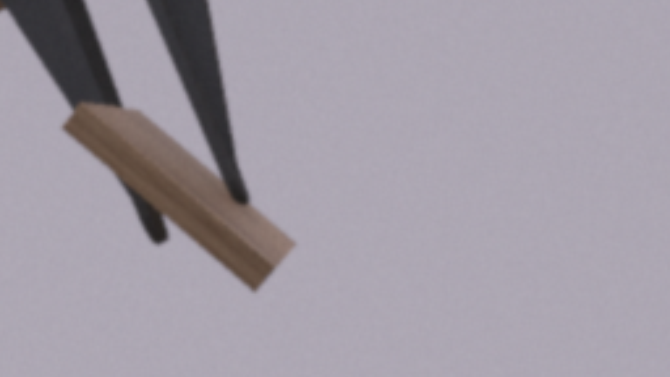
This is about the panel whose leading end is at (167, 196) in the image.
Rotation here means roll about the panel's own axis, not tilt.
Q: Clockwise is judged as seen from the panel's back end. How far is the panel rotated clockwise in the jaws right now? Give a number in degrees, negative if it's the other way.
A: 25
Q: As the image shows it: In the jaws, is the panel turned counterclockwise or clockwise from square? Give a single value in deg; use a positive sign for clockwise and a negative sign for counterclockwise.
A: -25
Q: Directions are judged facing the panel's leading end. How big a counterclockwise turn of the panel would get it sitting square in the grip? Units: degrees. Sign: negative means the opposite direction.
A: -25
